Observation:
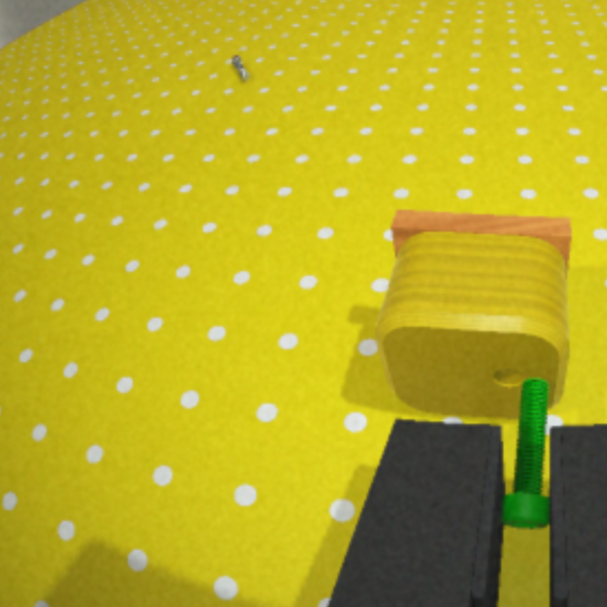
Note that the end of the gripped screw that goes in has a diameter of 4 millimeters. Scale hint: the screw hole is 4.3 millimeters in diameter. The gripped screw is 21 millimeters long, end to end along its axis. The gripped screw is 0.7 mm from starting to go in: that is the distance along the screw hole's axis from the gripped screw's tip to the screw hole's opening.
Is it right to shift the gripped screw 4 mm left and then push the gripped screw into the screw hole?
No. Tilt the gripped screw's rear end 3 degrees right and 6 degrees toward the camera, pivoting on its tip. Then make that move, and guide it straight in.

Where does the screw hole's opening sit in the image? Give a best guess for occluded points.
(508, 378)

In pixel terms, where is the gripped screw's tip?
(535, 383)

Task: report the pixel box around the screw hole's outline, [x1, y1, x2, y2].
[494, 370, 523, 385]

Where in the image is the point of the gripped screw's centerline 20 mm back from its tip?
(525, 515)

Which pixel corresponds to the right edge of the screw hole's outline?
(523, 378)

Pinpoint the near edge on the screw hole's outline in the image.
(508, 370)

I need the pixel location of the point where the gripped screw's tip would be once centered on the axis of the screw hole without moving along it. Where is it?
(508, 382)

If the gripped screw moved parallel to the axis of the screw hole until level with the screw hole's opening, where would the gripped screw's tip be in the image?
(535, 379)

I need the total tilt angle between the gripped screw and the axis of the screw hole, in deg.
6 degrees
